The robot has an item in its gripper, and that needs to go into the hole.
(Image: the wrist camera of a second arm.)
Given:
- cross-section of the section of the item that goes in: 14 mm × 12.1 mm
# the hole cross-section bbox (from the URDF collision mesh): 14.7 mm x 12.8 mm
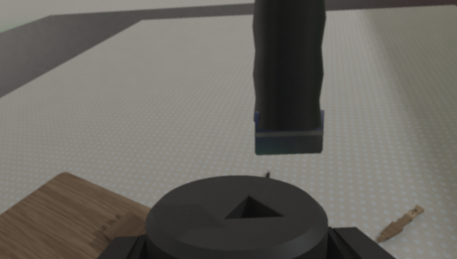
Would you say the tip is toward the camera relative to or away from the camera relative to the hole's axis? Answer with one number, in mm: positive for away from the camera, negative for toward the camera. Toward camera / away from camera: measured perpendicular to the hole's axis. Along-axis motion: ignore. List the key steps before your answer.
Tip at [284, 149], hole at [252, 208]
Gap along the axis ≈ 16.2 mm
Pushed straight in, it lands at [283, 217]
Its miss has a component of 7.0 px toward the camera
Scale that way ≈ 1.97 px/mm
Offset = 7.0 / 1.97 = 3.6 mm
Answer: -3.6
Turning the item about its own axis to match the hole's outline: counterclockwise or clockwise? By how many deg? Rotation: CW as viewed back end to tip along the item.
Counterclockwise, 1 degree
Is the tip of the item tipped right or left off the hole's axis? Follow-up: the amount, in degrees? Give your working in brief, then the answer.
Tip at [284, 149]
30 mm back along its center line: [286, 2]
If it were straight, that would be at [286, 2]
The difference has a component of 0.0 px right
At about 5.17 px/mm, that's 0.0 / 5.17 = 0.0 mm
Its back end leans asin(0.0 / 30) = 0° that way
Answer: 0 degrees
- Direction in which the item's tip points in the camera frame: [0.03, 0.97, 0.22]
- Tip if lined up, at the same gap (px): [251, 145]
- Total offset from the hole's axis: 8.3 mm
